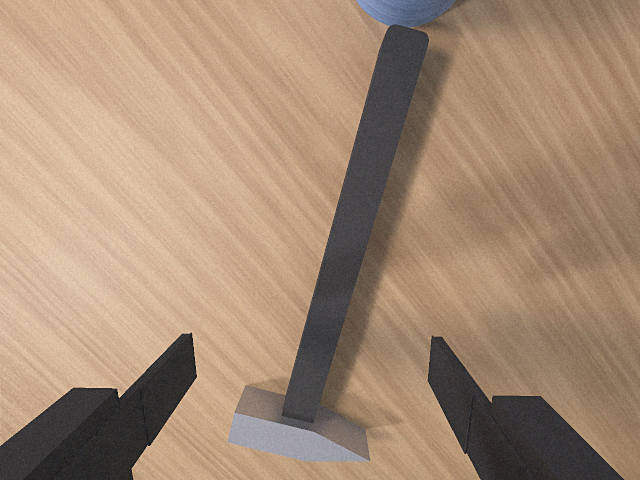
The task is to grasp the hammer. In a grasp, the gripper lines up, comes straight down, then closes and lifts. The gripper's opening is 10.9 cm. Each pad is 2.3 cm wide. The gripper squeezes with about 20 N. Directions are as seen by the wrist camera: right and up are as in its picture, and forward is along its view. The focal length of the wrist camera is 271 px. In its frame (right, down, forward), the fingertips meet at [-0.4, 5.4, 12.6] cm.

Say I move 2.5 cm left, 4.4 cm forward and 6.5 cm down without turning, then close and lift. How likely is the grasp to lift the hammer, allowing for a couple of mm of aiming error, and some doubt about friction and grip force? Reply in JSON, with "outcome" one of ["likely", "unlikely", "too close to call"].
{"outcome": "unlikely"}
